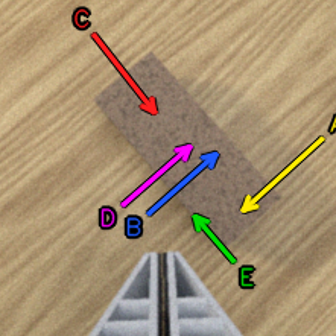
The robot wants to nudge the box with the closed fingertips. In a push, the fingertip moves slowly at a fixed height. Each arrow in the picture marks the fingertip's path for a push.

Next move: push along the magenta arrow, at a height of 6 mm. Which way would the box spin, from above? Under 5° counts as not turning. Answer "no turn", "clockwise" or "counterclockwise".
no turn
